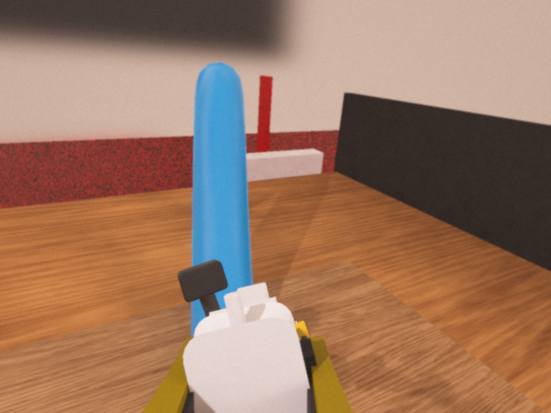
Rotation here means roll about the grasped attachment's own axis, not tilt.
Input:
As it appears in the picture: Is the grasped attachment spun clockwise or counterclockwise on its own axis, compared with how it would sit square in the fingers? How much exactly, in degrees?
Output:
13° counterclockwise
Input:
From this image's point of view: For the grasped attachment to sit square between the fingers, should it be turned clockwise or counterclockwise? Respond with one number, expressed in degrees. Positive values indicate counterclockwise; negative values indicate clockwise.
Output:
-13
